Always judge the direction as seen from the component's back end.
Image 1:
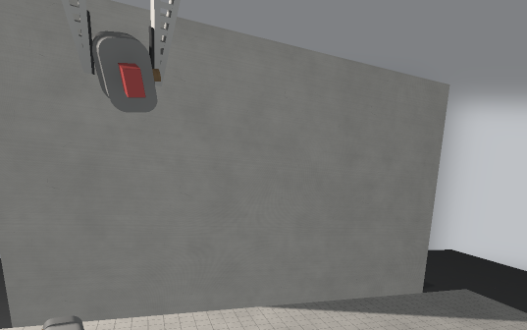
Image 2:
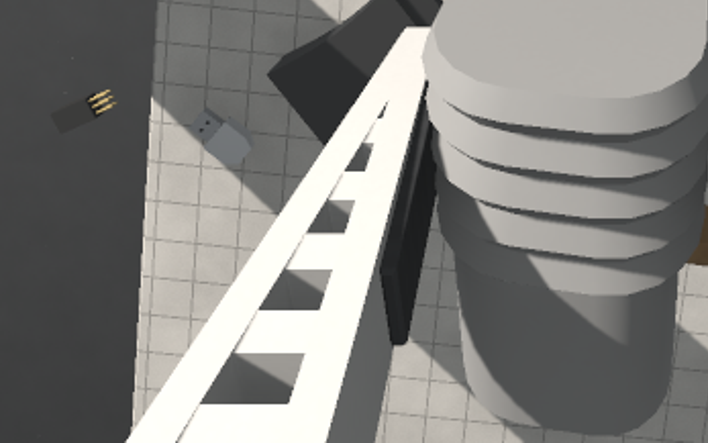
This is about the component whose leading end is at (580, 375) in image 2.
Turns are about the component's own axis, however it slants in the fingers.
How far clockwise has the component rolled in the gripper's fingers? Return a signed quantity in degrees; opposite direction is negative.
9
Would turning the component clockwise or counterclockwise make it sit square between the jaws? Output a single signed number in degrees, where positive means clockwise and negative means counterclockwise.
-9
